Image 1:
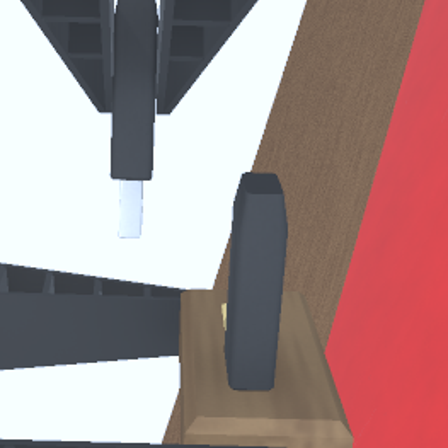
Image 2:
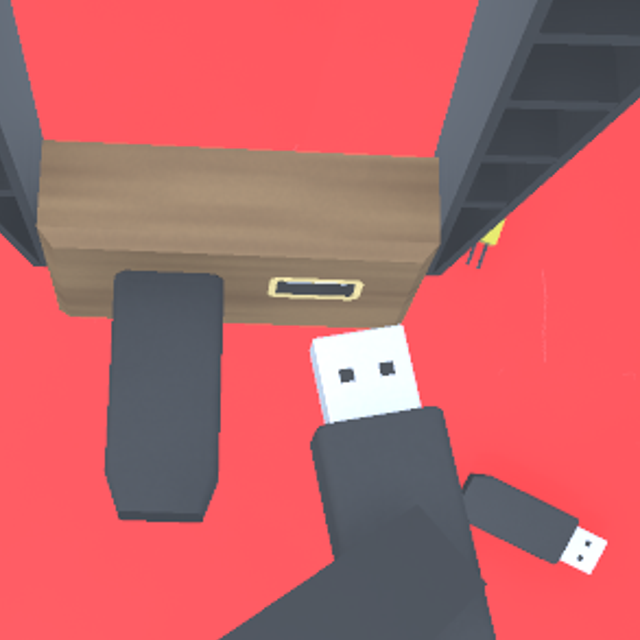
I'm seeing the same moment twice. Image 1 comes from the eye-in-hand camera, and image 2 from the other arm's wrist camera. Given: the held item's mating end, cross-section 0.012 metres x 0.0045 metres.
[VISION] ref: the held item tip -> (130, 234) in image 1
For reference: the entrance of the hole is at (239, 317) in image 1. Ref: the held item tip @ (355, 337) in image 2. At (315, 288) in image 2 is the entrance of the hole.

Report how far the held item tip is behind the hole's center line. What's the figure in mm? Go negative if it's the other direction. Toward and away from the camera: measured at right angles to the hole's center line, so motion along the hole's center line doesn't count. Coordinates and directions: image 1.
1.9
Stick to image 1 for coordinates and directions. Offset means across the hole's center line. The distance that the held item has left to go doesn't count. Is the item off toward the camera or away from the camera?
away from the camera
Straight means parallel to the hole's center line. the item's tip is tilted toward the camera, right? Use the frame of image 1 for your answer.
yes
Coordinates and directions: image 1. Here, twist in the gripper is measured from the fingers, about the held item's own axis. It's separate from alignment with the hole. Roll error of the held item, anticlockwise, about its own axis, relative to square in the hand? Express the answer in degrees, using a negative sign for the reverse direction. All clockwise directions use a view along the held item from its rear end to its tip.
-1.5
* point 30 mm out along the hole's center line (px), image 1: (248, 184)
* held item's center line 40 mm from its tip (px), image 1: (136, 36)
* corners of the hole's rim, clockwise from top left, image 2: (277, 280), (356, 283), (351, 296), (274, 293)
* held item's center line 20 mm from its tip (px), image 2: (387, 482)
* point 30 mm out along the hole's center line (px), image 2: (313, 474)
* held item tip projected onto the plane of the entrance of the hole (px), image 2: (355, 213)
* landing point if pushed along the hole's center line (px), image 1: (129, 309)
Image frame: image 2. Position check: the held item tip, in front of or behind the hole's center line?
in front
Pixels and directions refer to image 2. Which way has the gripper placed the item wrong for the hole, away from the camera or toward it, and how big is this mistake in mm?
Toward the camera, 23.3 mm.
